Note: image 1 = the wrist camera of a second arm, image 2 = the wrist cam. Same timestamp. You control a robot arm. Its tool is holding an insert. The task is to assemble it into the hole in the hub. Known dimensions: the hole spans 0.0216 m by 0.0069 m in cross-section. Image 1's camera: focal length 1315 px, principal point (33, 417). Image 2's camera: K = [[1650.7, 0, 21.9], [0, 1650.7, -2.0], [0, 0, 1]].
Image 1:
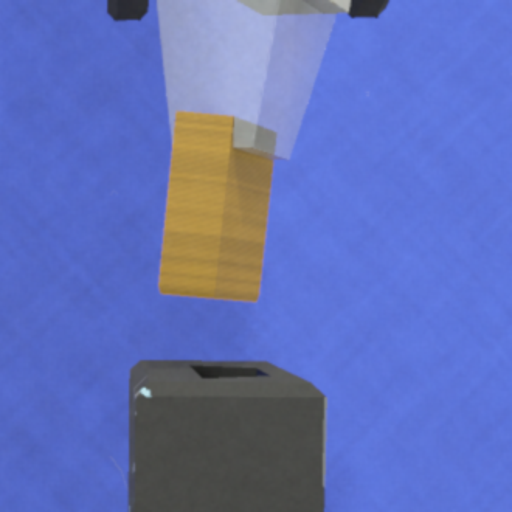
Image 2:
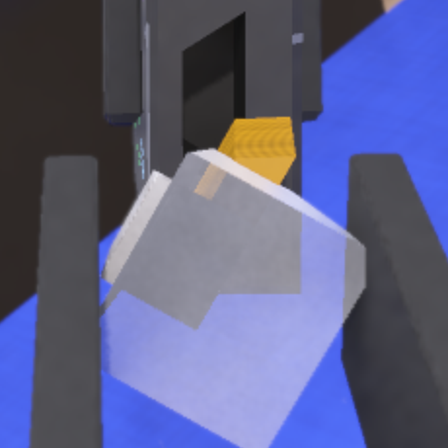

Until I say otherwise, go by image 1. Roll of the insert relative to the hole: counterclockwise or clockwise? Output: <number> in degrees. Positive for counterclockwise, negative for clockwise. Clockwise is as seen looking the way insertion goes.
-29
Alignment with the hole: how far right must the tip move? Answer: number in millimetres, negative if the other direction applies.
1.5
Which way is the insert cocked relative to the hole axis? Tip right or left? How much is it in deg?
5 degrees left
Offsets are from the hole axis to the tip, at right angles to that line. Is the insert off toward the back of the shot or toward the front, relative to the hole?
Toward the back
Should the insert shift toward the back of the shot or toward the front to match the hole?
Toward the front
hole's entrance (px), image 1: (229, 371)
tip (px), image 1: (215, 298)
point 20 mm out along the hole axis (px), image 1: (232, 173)
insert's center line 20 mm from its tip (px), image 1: (236, 107)
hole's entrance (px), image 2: (213, 108)
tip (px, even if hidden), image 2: (228, 175)
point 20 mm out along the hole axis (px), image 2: (229, 150)
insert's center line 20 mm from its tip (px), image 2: (227, 228)
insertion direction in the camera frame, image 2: [0.04, -0.15, 0.99]
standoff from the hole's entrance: 7.3 mm
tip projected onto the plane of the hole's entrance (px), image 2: (223, 159)
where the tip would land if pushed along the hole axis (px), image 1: (214, 368)
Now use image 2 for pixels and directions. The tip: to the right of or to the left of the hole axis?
right
